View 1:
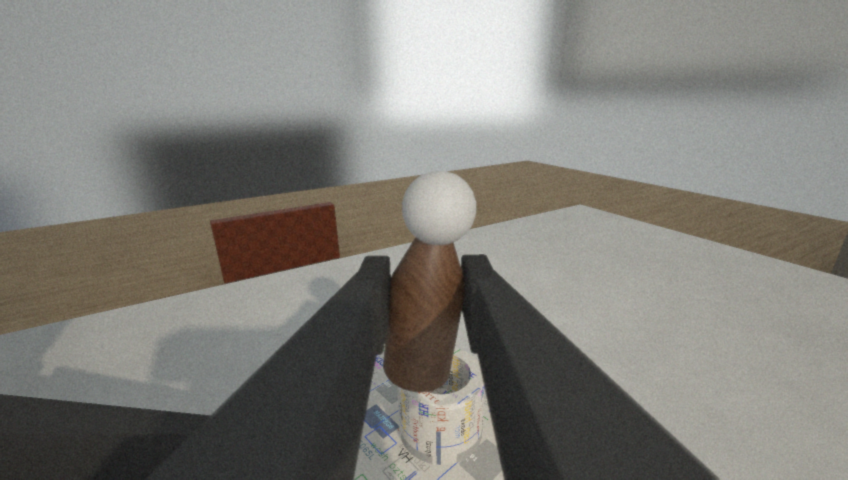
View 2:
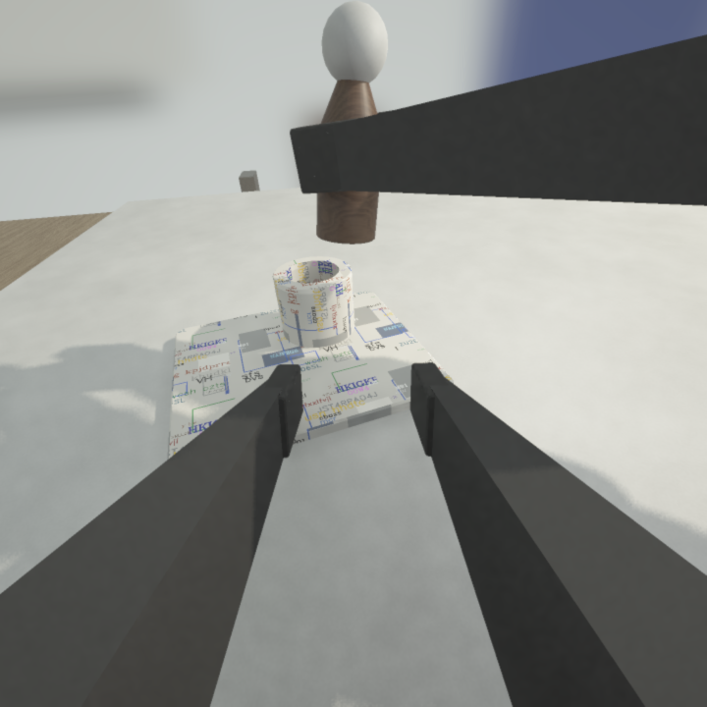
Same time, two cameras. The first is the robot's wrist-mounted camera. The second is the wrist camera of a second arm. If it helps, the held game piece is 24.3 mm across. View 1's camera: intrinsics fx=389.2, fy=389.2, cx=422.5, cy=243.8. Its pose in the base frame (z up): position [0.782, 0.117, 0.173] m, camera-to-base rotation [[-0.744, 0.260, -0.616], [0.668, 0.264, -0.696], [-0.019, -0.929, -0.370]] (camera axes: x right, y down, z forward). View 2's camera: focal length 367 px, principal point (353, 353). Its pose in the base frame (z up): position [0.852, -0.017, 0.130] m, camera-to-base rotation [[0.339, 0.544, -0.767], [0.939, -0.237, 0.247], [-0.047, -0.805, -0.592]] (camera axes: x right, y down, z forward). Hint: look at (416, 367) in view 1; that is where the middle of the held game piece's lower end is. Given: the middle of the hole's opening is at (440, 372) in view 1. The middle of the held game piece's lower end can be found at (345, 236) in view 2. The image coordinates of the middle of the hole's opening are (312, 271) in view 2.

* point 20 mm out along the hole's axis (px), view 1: (440, 333)
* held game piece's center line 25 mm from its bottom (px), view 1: (424, 310)
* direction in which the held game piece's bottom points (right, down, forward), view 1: [-0.11, 0.90, 0.42]
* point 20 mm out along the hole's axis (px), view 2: (307, 230)
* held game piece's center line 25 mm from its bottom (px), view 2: (348, 169)
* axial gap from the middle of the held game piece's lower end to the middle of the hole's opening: 22.0 mm
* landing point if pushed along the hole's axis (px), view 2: (348, 285)
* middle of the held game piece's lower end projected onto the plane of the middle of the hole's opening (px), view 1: (418, 414)

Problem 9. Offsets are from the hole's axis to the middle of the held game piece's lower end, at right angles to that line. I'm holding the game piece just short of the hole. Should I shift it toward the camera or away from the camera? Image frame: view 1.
I should shift it away from the camera.

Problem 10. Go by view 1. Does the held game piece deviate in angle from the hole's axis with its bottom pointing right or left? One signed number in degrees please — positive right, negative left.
-8

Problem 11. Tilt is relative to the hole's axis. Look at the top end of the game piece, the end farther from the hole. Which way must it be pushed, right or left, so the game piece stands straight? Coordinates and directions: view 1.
Left

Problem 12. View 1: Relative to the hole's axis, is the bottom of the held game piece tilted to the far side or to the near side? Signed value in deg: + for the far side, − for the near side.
3
